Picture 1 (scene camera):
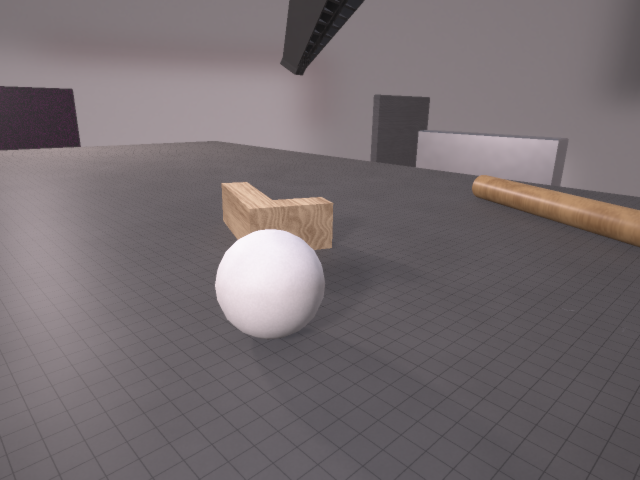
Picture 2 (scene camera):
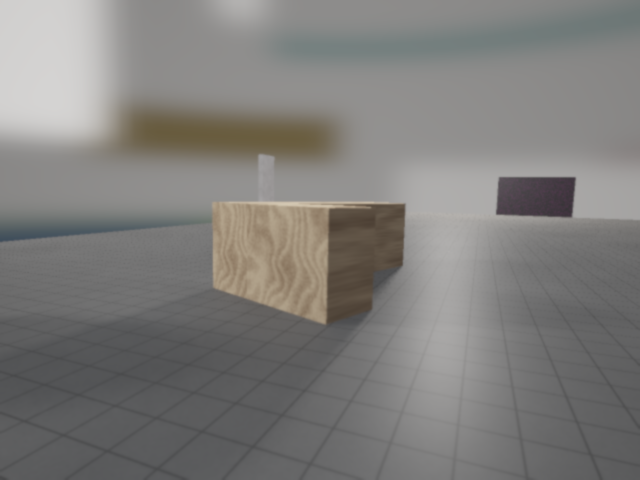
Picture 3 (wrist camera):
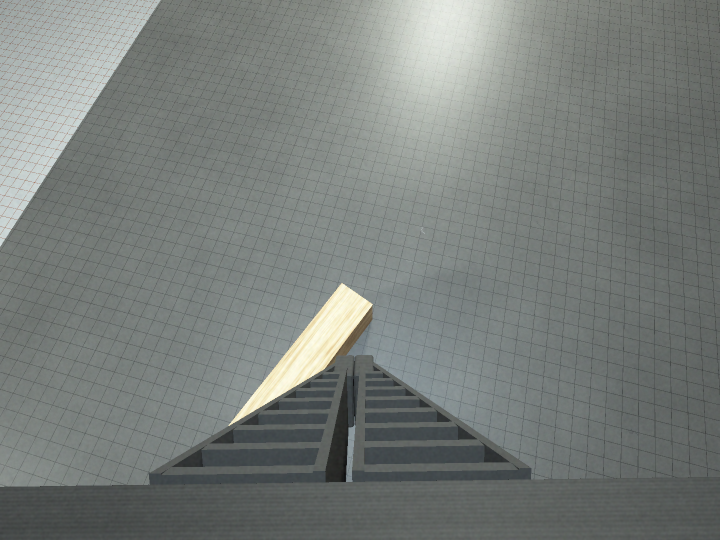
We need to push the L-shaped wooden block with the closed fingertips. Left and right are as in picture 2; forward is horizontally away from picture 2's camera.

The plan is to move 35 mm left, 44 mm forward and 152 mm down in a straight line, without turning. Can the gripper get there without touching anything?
No
